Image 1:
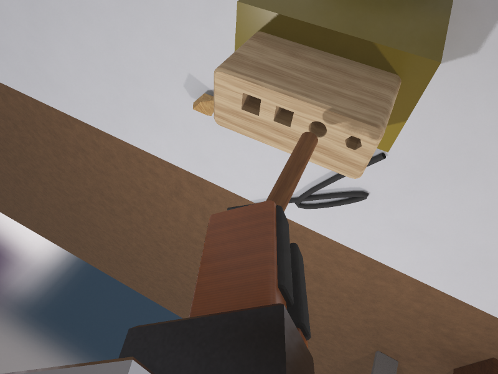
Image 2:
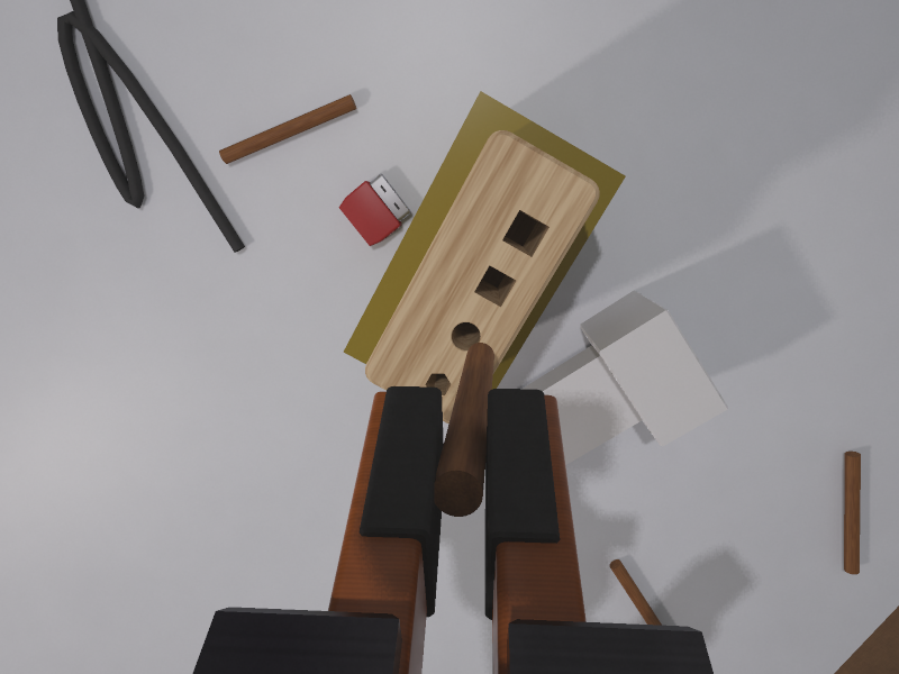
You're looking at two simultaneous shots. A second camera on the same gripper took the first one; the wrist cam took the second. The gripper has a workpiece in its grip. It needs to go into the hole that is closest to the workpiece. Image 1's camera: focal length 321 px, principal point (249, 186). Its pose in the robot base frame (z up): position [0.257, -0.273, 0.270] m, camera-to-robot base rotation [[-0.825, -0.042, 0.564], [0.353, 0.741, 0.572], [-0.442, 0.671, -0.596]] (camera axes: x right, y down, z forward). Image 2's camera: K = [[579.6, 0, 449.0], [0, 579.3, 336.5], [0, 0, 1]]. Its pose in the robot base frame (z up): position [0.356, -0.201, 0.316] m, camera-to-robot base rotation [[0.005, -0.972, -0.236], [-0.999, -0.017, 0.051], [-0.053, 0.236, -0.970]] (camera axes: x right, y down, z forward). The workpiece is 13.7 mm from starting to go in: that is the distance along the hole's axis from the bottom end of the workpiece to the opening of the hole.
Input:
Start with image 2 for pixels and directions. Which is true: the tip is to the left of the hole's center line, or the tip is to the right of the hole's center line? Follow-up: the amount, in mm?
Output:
4.3 mm right

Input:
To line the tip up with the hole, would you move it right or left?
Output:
left

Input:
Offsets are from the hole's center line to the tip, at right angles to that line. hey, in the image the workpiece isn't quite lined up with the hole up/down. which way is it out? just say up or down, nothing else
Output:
down

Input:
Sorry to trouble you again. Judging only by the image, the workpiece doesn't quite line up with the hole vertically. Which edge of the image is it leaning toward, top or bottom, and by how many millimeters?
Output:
Bottom, 2.1 mm

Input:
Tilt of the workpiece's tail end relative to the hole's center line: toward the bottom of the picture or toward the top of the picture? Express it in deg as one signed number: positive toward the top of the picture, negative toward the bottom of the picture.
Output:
0
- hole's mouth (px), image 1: (317, 129)
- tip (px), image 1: (309, 139)
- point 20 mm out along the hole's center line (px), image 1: (302, 156)
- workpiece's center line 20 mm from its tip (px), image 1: (293, 170)
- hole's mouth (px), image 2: (466, 336)
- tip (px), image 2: (480, 356)
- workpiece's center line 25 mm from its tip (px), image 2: (475, 385)
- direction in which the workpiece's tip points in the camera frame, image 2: [0.10, -0.24, 0.97]
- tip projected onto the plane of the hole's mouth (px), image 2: (480, 343)
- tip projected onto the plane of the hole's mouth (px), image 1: (319, 121)
